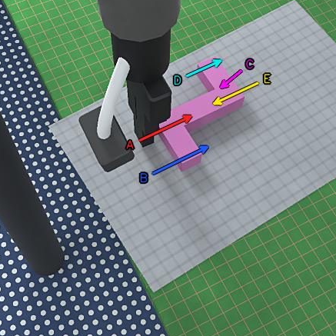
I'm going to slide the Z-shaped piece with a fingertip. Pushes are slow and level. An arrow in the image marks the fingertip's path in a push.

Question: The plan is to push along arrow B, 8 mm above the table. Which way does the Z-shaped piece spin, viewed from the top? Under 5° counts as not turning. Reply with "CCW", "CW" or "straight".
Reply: CCW
